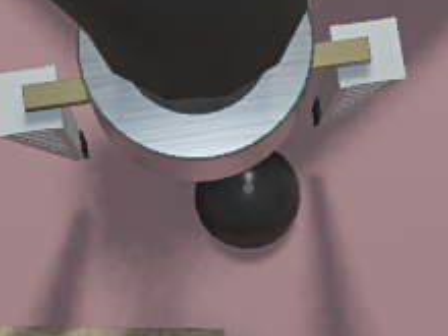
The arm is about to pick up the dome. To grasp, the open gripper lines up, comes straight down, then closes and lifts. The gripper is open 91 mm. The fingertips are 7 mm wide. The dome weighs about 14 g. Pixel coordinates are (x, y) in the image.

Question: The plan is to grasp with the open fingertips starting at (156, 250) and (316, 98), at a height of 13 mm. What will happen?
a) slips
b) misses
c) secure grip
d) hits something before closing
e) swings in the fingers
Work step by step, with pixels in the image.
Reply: Way in: clear.
The fingers overlap it by 8 mm from their tips.
They meet a corner or a slope.
That's too steep for friction to hold.
Answer: a
